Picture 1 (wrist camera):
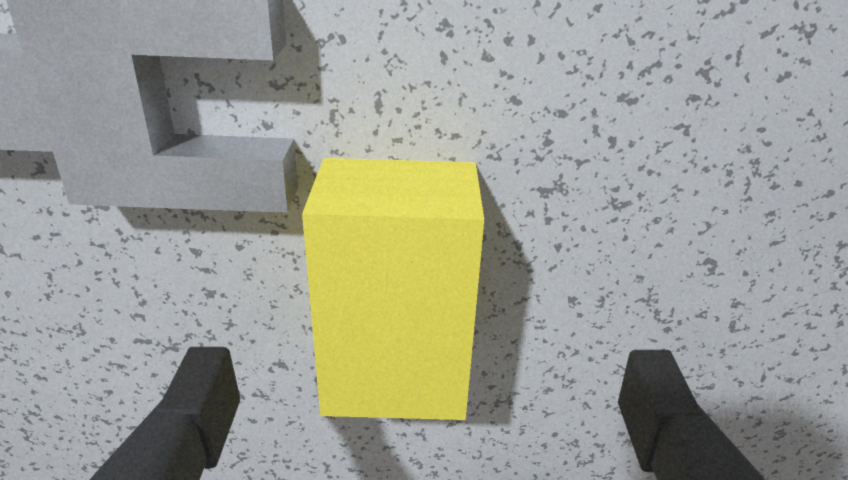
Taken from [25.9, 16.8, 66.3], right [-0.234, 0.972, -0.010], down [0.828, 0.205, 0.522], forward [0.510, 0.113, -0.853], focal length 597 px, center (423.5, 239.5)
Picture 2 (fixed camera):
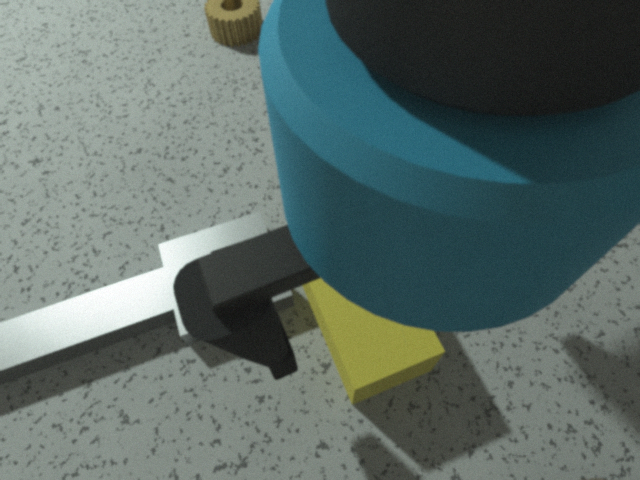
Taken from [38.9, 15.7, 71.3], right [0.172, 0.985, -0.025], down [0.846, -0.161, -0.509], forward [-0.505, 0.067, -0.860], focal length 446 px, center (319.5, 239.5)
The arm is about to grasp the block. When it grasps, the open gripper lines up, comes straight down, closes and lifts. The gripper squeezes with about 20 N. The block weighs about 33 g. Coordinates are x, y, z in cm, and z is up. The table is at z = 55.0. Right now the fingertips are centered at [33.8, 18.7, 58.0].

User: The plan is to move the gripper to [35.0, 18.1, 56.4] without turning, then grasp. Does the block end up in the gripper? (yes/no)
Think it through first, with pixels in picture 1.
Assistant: Open fingertips: [224, 357] and [555, 359]
Their height above the table: 1.4 cm
Way in: clear.
The fingers overlap it by 1.0 cm from their tips.
Width at the pads: 3.1 cm
Once gripped, the pads press on it head-on.
Weight: about 33 g
Center of mass: [396, 291], 1.7 cm horizontally from the middle of where it's gripped
The pads can hold that.
Answer: yes
